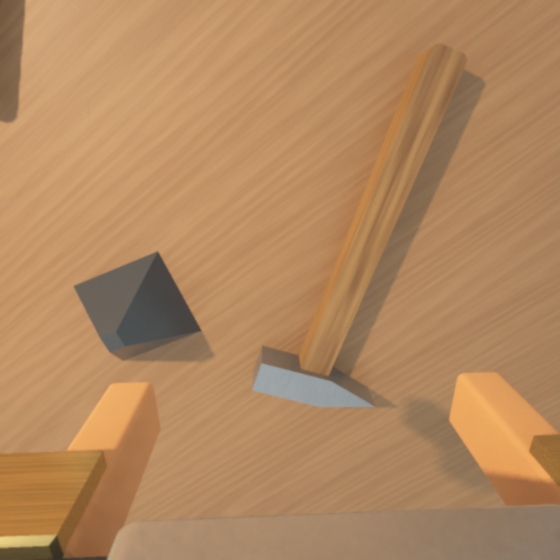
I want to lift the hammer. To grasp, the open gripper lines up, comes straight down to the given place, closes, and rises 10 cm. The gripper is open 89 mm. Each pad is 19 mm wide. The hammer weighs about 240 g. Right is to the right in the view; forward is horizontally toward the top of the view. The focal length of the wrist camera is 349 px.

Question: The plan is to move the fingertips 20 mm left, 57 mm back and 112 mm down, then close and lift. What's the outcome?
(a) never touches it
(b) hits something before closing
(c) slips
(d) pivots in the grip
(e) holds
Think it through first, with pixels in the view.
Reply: Open fingertips: [187, 359] and [322, 355]
Their height above the table: 3 mm
Way in: a finger hits the hammer at [331, 381].
Answer: b

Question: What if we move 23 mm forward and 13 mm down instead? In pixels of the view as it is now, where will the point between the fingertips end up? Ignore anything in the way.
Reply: [304, 312]

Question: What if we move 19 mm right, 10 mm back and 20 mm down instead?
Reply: [352, 384]

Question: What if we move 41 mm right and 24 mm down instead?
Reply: [408, 353]

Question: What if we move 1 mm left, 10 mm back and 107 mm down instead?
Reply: [286, 294]
